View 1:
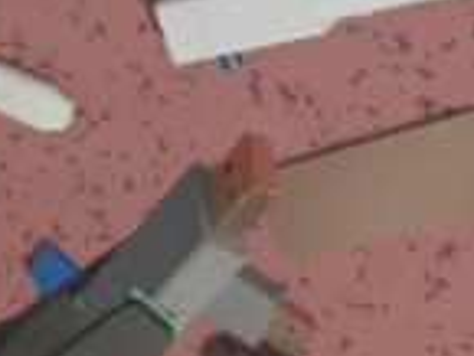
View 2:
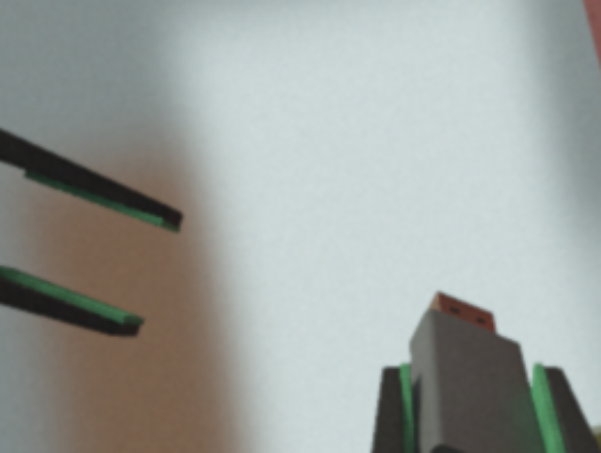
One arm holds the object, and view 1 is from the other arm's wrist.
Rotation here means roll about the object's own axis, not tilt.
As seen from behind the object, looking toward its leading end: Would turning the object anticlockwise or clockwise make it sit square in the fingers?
Anticlockwise
